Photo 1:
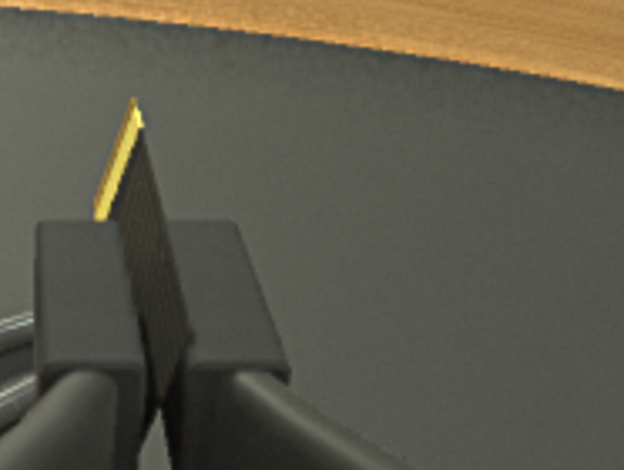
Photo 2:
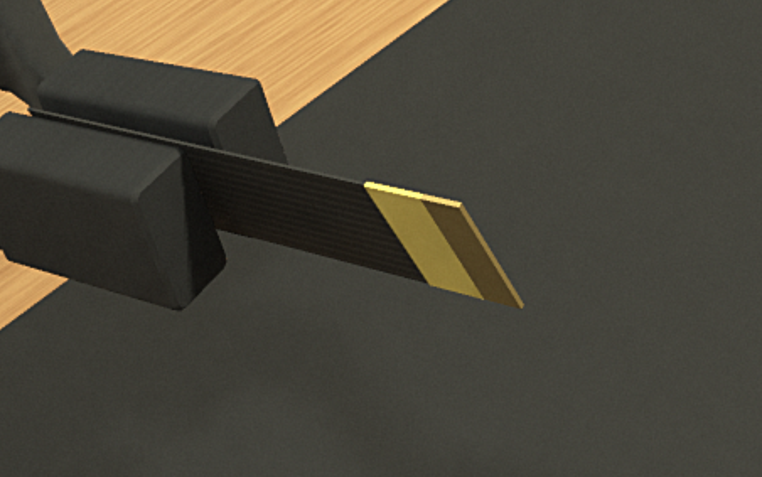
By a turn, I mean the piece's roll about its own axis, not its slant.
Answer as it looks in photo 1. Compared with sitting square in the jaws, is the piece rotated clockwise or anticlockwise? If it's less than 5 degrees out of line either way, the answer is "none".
Clockwise

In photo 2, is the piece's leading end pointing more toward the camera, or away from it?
Toward

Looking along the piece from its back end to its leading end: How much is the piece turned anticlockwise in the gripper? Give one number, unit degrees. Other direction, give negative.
-16.1

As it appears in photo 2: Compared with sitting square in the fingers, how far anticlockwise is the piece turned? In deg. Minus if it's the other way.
+16.1

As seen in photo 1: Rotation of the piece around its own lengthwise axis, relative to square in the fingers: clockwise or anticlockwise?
Clockwise
